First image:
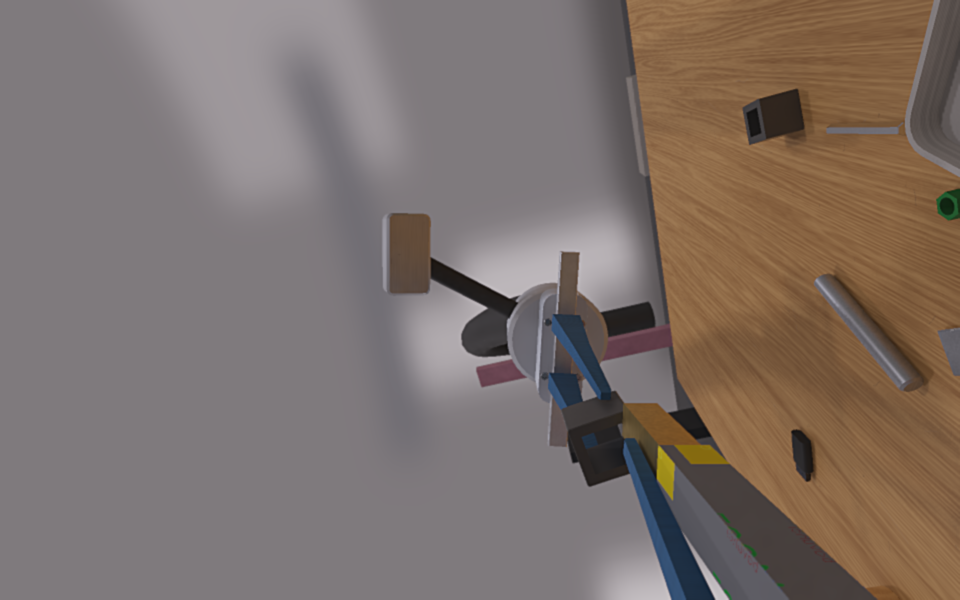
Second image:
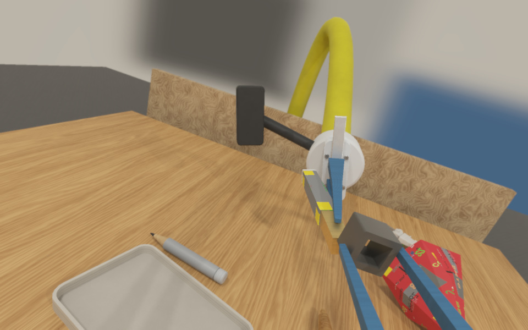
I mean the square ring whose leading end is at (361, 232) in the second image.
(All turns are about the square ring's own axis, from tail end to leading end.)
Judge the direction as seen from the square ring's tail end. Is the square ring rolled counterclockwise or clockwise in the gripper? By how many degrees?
Clockwise, 23°
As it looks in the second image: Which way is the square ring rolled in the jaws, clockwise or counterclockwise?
Clockwise
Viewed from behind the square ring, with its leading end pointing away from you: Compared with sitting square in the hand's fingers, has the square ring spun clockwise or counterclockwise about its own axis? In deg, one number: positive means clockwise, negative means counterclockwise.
+23
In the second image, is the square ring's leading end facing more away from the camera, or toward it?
Away
